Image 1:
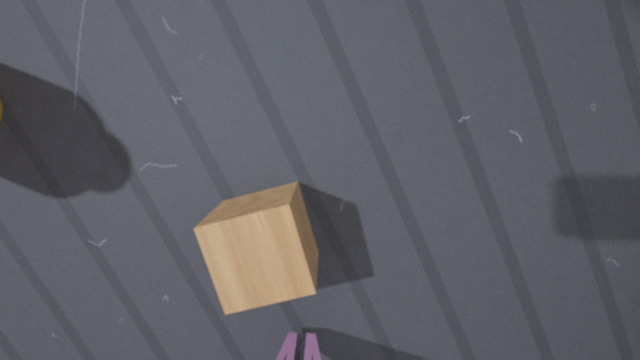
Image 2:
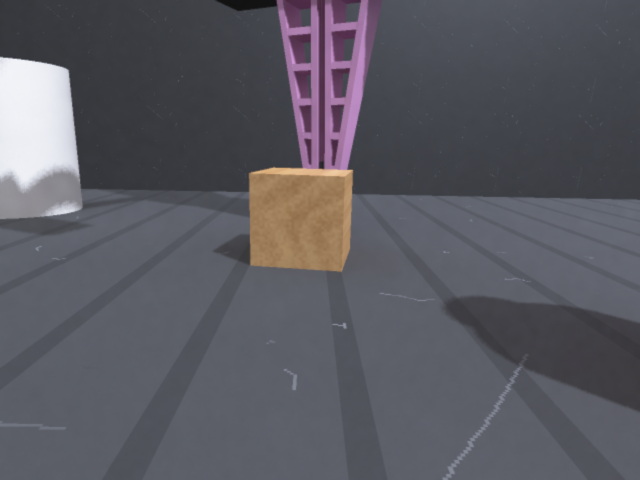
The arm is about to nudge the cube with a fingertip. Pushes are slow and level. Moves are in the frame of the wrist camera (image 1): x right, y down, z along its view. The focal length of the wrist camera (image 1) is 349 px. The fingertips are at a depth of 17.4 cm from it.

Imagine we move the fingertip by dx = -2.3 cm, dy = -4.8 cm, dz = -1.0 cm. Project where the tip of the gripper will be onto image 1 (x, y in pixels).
(251, 247)

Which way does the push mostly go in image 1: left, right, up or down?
up

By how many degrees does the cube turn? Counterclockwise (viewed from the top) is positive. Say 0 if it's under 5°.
-19

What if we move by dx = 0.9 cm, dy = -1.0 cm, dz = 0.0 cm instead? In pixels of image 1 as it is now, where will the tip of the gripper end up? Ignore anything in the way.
(319, 319)

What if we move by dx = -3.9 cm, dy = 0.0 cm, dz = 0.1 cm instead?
(224, 339)

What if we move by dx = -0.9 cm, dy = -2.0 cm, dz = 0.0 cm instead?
(283, 300)
